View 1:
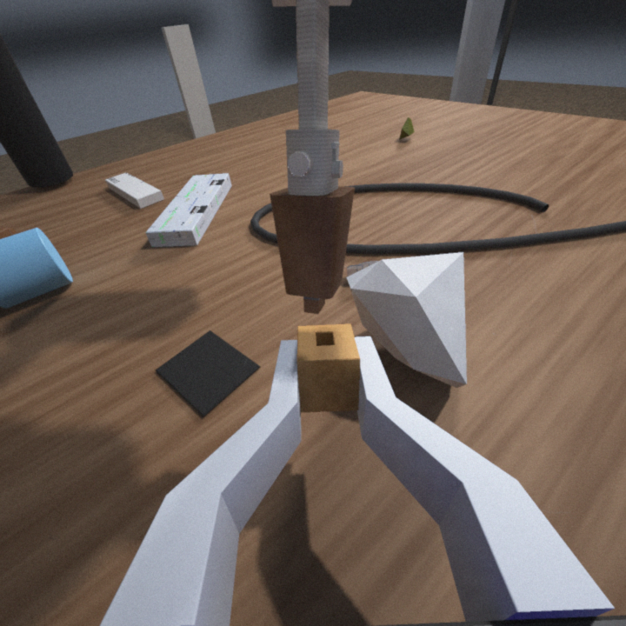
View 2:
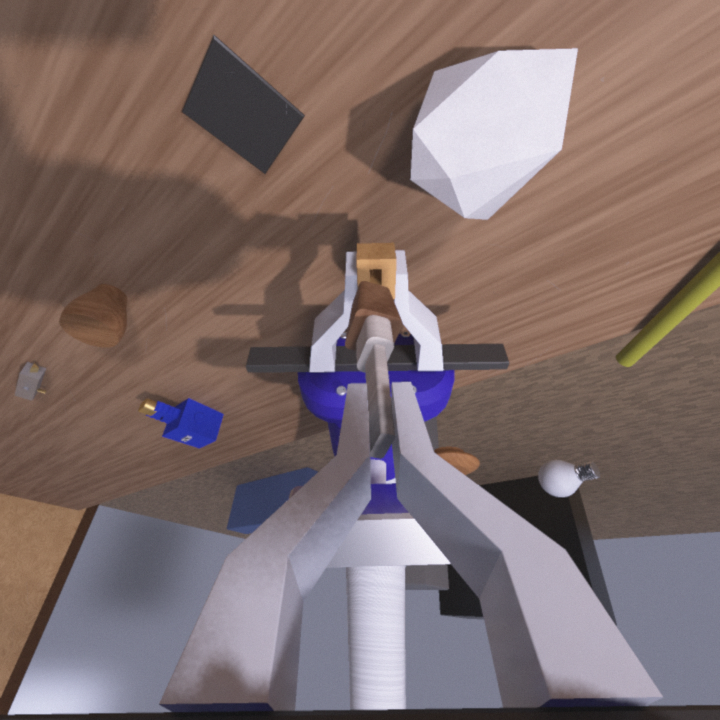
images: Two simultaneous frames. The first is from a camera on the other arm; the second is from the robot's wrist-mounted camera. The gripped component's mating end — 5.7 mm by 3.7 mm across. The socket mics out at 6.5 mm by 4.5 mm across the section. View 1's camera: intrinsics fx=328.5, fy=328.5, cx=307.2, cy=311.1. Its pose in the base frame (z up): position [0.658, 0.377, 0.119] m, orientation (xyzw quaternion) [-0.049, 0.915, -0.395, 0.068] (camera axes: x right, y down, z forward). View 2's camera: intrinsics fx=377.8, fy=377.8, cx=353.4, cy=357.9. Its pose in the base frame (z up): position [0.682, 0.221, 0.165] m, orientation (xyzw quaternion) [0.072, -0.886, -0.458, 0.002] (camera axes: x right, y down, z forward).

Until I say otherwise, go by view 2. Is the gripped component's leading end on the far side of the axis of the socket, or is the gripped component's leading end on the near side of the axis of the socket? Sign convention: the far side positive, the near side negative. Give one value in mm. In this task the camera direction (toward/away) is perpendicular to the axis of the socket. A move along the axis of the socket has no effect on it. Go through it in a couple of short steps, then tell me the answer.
View 2: tip at (369, 290), socket at (375, 277)
View 1: tip at (314, 308), socket at (324, 338)
Let g be the gap along the axis, d the offset away from view 2's camera, and s the offset to the right in view 2
s ≈ -2.3 mm
In view 2 it looks 4.5 mm out along the axis: 0.44 g + 0.9 d + 0.02 s = 4.5
In view 1 it looks 7.4 mm out along the axis: 0.85 g - 0.52 d + 0.04 s = 7.4
Solving: g = 9.2 mm, d = 0.6 mm
Answer: 0.6
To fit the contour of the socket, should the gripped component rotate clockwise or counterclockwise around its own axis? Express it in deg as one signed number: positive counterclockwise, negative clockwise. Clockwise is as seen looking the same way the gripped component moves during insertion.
19
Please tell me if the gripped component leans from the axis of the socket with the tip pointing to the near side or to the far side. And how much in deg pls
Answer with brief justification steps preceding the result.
If it were straight, the gripped component would be seen about 28° from end-on
It's seen about 29° from end-on
Its rear end leans 29 - 28 = 1° to the far side, so its tip points to the near side
Answer: 1° to the near side
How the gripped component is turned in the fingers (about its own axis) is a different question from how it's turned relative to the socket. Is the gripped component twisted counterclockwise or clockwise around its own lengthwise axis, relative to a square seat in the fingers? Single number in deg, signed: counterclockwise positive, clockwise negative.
-19
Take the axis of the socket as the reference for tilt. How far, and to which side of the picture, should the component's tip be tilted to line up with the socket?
2° to the right
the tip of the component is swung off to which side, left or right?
left
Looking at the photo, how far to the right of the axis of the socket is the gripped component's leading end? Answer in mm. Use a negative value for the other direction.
-2.3
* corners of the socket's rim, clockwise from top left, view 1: (315, 332), (332, 331), (334, 344), (316, 345)
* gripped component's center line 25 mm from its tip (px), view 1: (314, 203)
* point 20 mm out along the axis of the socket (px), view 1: (323, 265)
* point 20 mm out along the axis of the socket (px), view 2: (376, 304)
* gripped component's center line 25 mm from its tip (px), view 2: (372, 329)
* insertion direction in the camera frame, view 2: [0.02, -0.62, 0.78]
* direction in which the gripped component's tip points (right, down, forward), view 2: [0.00, -0.63, 0.78]
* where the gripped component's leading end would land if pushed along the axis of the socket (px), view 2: (369, 279)
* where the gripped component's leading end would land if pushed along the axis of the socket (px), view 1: (315, 339)
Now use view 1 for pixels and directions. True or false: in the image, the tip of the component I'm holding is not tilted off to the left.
False
